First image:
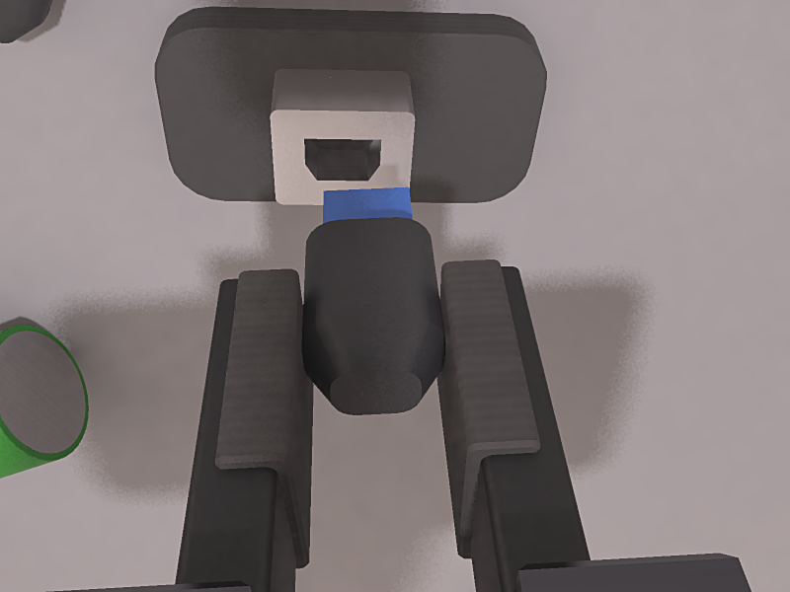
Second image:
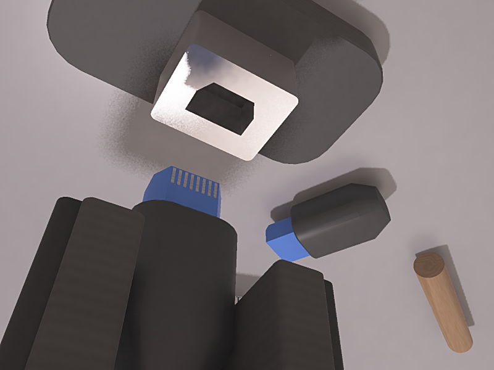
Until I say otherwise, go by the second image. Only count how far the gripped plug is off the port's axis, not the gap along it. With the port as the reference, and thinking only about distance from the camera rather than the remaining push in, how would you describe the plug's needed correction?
Closer to the camera

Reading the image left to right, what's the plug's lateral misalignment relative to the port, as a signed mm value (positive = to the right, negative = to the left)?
-5 mm

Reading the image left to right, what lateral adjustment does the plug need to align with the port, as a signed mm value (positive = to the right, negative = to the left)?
+5 mm

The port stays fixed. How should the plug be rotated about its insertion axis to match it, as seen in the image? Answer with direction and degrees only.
clockwise 4 degrees

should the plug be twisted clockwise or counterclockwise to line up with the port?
clockwise

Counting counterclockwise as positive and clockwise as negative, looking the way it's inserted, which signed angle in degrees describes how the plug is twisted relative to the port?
4°
